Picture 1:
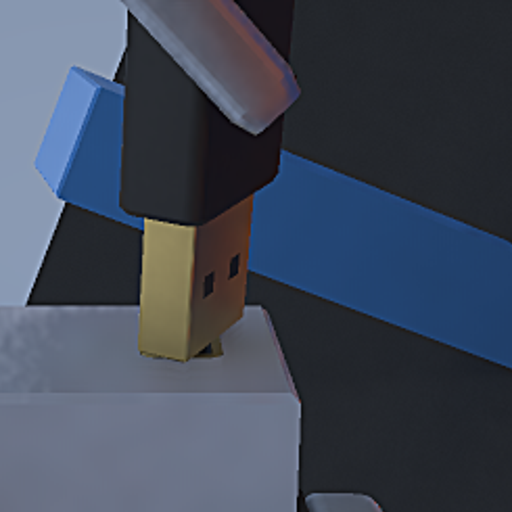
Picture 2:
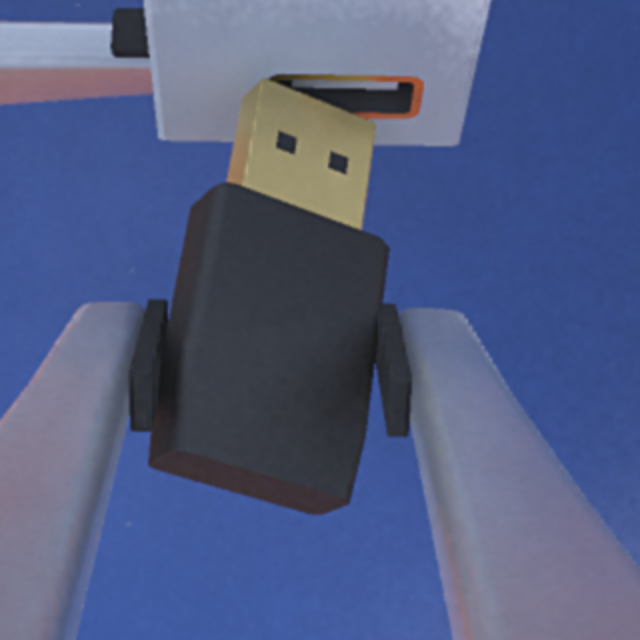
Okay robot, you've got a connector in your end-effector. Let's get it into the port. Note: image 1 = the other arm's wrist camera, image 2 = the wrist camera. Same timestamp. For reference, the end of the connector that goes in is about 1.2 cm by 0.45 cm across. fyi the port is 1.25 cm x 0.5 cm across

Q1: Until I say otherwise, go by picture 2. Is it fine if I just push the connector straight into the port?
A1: No. Swing the connector's back end 7 degrees right and 2 degrees closer to the camera, pivoting on its tip. Roll it 26 degrees counterclockwise, as seen from its back end. Shift the connector 3.2 mm right and 0.8 mm closer to the camera. Then slide it straight in.
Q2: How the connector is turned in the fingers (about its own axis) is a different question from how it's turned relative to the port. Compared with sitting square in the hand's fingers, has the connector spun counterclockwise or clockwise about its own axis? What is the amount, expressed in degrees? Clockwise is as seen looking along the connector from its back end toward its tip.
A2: 26 degrees clockwise
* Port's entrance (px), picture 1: x=179, y=335
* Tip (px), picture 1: x=191, y=335
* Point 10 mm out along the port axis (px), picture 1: x=180, y=219
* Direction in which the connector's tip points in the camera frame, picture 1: [-0.05, 0.89, 0.46]
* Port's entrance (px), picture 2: x=344, y=96
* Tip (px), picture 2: x=309, y=109
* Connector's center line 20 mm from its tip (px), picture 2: x=278, y=305
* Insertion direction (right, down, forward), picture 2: [0.02, -0.89, 0.46]
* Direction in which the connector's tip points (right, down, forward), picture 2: [0.15, -0.90, 0.41]
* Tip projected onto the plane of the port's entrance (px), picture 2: x=309, y=101
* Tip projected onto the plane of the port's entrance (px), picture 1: x=191, y=345
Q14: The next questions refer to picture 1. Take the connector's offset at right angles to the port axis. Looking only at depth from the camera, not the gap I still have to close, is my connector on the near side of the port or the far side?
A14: It's on the near side.
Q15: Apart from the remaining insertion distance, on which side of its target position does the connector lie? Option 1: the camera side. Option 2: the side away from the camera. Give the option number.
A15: 1
